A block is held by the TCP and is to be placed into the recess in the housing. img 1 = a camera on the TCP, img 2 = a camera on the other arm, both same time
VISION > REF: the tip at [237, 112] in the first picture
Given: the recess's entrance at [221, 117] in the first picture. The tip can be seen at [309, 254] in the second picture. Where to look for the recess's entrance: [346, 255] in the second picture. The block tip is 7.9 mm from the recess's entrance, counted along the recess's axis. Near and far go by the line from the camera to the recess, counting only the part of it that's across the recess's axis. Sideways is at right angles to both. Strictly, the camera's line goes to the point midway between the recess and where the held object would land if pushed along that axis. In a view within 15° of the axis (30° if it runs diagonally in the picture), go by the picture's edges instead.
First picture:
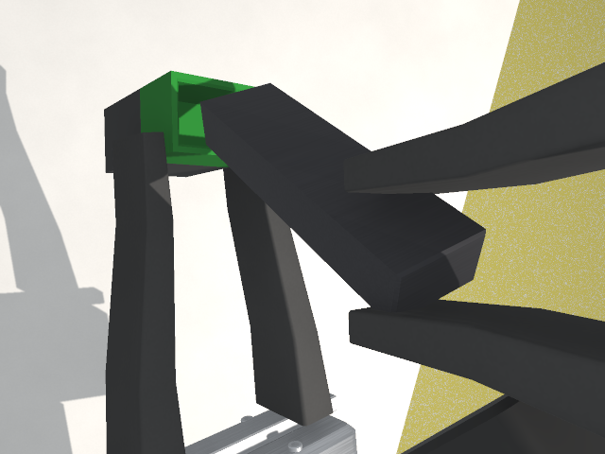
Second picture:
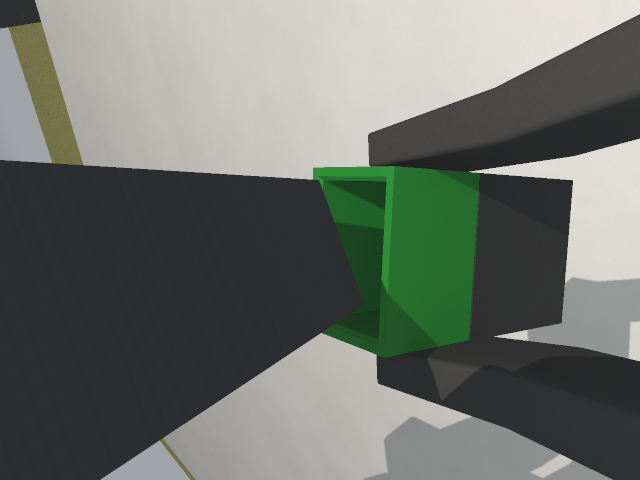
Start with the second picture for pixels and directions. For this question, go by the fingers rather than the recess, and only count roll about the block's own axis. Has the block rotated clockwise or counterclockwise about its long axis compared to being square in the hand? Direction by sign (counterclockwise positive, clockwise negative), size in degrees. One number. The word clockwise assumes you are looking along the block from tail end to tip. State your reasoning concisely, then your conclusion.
Across its tip, its midline runs from [288, 197] to [329, 311]
Square in the fingers, that would run from [311, 193] to [307, 313]
So it's rolled about 23° counterclockwise
Answer: 23

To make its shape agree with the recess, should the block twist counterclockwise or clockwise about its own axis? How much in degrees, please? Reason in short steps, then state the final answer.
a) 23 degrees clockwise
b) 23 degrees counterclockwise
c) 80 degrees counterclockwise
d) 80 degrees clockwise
Across its tip, its midline runs from [288, 197] to [329, 311]
Matched to the recess, that would run from [311, 193] to [307, 313]
So it's rolled about 23° counterclockwise
Answer: a

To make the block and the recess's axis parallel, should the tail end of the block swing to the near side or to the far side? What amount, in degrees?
33 degrees to the far side

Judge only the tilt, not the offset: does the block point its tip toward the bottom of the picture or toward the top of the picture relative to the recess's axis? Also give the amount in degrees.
5 degrees up
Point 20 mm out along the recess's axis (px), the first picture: [260, 103]
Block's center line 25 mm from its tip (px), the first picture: [283, 150]
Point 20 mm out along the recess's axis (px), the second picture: [244, 259]
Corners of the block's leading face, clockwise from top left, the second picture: [260, 209], [318, 185], [360, 301], [300, 321]
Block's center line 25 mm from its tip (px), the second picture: [234, 274]
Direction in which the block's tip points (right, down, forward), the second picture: [0.35, -0.08, 0.93]
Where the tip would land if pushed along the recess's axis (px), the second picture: [346, 252]
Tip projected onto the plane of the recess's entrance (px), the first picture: [222, 118]

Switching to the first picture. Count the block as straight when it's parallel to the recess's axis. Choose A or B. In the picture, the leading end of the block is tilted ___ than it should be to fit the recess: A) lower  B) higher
B

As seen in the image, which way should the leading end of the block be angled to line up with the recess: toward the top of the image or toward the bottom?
bottom
